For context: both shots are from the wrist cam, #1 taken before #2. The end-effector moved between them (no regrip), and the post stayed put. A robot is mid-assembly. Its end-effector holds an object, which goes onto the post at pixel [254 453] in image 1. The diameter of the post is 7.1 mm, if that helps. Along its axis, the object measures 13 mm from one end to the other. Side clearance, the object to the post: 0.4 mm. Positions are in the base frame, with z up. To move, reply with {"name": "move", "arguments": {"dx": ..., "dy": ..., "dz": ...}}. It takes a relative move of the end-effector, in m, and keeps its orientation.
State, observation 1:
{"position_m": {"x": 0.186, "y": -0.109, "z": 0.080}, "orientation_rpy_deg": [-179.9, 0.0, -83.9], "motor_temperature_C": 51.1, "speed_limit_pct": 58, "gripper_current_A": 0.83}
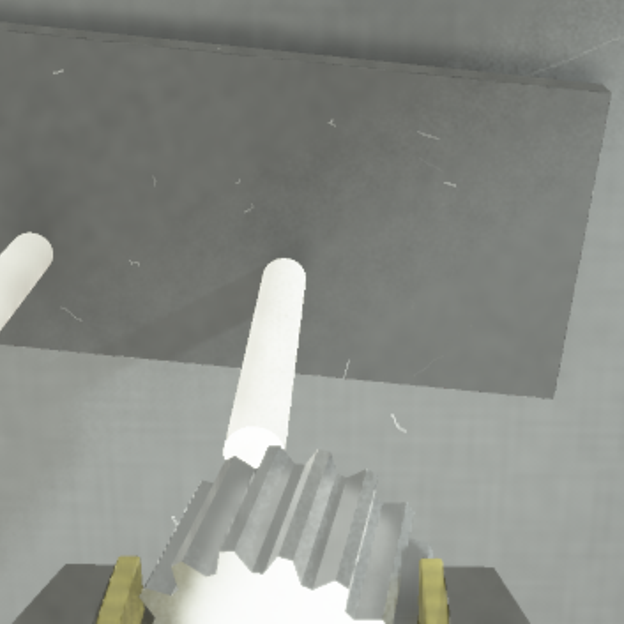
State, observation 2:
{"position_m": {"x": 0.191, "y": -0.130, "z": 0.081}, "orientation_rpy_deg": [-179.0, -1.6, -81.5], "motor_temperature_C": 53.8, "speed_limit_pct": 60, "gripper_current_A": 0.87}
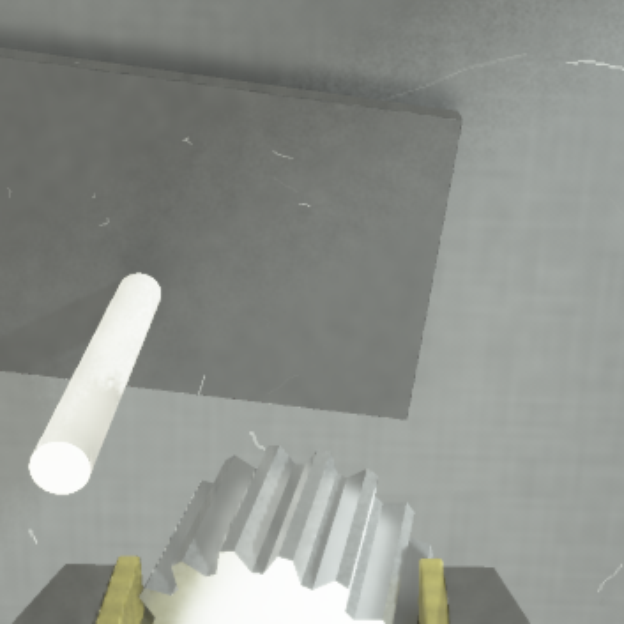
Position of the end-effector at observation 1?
{"x": 0.186, "y": -0.109, "z": 0.080}

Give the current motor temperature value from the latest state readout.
53.8 C

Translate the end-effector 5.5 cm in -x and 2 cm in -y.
{"name": "move", "arguments": {"dx": -0.055, "dy": -0.020, "dz": 0.000}}
